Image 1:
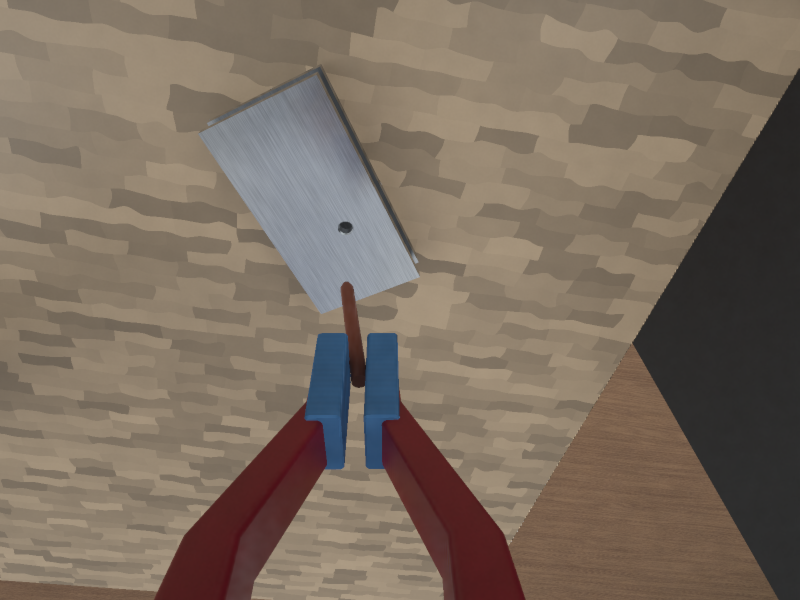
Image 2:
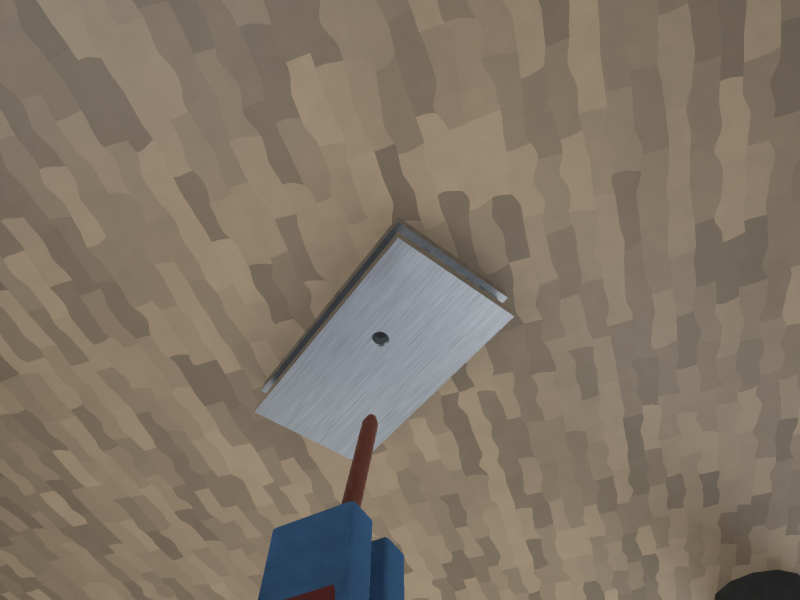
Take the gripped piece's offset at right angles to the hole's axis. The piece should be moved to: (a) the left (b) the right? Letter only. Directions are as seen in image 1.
a
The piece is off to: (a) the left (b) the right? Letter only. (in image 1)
b
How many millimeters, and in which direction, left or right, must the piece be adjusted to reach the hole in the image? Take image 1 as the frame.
2.8 mm, left
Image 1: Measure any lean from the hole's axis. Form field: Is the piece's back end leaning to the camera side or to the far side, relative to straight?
The back end leans 4.2° to the camera side.
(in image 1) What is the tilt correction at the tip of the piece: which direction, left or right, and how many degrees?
Right, 7.2°
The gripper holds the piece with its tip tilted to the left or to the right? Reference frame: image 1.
The tip is tilted to the left.
